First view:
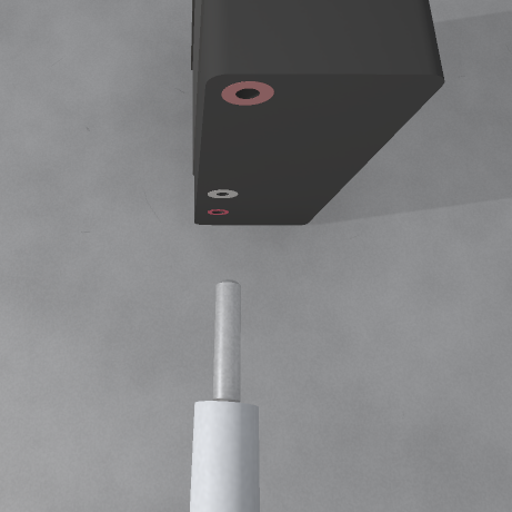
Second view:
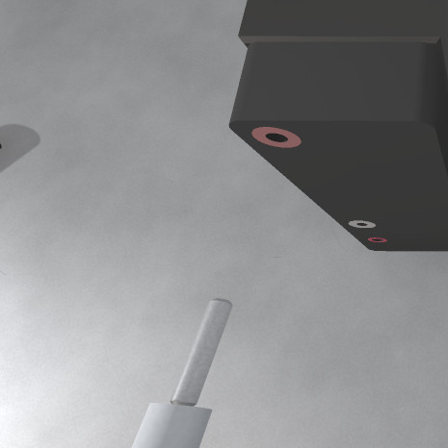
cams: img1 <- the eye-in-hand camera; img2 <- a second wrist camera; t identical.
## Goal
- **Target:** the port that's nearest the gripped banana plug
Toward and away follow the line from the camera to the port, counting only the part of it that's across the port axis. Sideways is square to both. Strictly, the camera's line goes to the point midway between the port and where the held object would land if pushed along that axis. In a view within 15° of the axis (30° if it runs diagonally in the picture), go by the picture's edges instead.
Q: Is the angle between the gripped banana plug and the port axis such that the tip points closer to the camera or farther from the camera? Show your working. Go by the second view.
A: If it were straight, the gripped banana plug would be seen about 84° from end-on
It's seen about 77° from end-on
Its tail end leans 84 - 77 = 7° closer to the camera, so its tip points farther from the camera
Answer: farther
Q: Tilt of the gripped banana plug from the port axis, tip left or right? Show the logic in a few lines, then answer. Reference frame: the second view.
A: Tip at x=222, y=300
20 mm back along its center line: x=176, y=420
If it were straight, that would be at x=196, y=419
The difference has a component of 19.3 px left
At about 6.99 px/mm, that's 19.3 / 6.99 = 2.8 mm
Its tail end leans asin(2.8 / 20) = 8° that way, so its tip points right
Answer: right
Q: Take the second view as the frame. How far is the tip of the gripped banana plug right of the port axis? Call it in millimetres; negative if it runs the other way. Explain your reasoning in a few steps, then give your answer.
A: Tip at x=222, y=300, port at x=276, y=137
Gap along the axis ≈ 34.0 mm
Pushed straight in, it lands at x=257, y=138
Its miss has a component of 18.8 px left
Scale that way ≈ 5.22 px/mm
Offset = 18.8 / 5.22 = 3.6 mm
Answer: -3.6
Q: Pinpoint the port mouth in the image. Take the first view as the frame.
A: x=247, y=93
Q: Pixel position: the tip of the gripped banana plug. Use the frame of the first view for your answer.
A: x=228, y=282
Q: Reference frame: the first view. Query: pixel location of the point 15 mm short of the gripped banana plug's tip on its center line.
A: x=226, y=382
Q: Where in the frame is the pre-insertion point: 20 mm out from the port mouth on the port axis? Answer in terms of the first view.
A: x=252, y=198
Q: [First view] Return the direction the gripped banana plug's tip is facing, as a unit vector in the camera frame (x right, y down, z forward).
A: [0.07, -0.85, 0.52]
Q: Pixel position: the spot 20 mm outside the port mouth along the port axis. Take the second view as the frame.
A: x=258, y=228
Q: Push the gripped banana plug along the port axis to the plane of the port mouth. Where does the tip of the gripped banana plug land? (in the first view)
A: x=223, y=94
